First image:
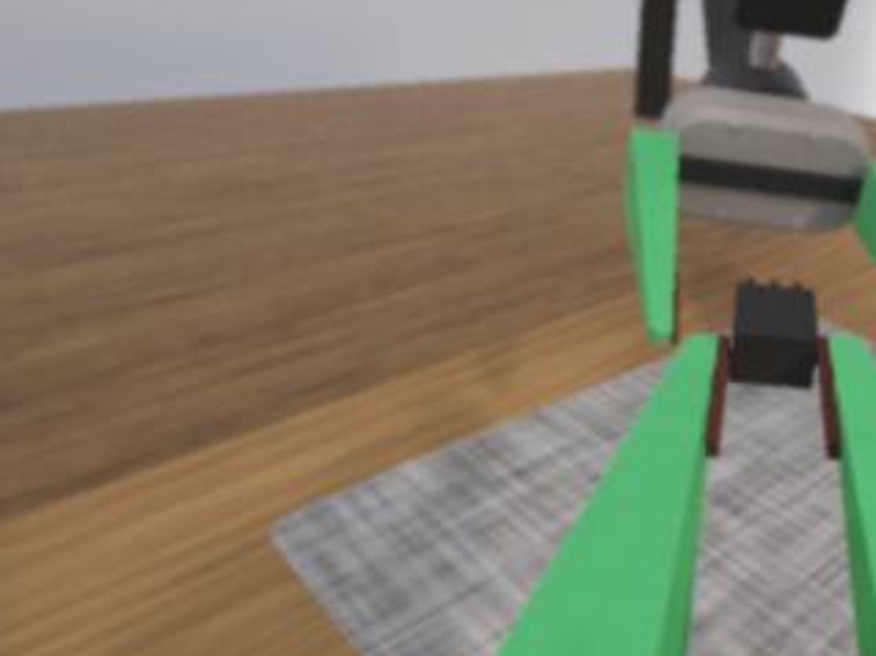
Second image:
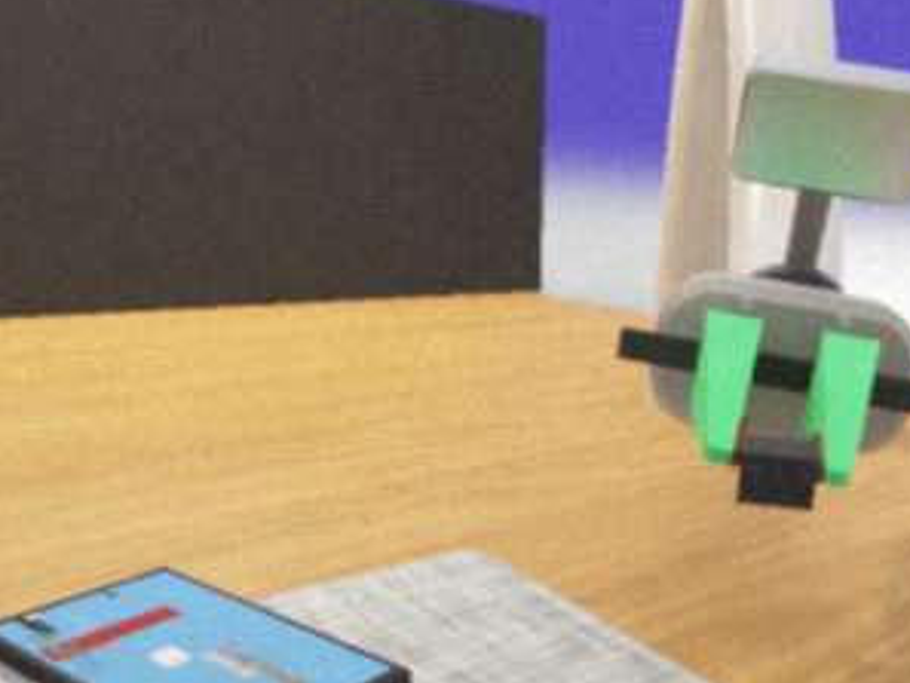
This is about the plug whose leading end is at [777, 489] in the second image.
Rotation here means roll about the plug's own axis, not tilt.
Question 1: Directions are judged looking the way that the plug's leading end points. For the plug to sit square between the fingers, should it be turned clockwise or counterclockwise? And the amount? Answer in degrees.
5 degrees counterclockwise
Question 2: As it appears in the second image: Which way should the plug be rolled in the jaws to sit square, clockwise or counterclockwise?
Clockwise
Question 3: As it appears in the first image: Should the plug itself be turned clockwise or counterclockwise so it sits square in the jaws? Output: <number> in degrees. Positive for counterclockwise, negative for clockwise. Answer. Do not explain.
5
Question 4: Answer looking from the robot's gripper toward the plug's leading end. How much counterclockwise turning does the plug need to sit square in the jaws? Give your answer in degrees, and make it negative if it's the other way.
5
